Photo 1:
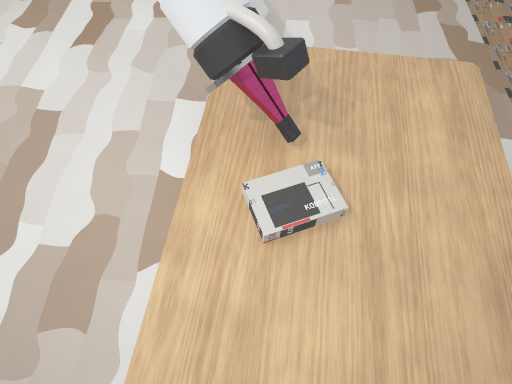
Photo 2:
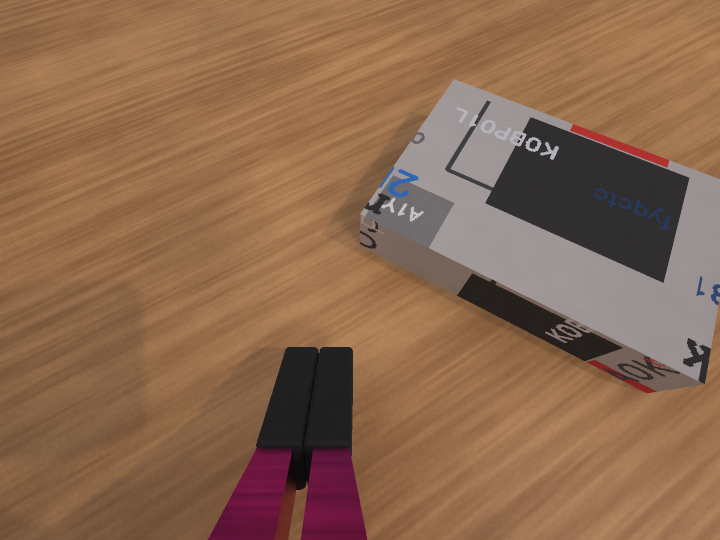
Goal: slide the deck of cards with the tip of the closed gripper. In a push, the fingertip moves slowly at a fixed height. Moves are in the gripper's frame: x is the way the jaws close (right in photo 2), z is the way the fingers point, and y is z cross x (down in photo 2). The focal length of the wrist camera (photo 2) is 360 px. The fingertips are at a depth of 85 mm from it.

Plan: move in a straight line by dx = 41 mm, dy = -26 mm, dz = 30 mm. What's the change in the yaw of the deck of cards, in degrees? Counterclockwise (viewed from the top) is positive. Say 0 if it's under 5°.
-10

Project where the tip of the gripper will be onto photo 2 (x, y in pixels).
[471, 223]
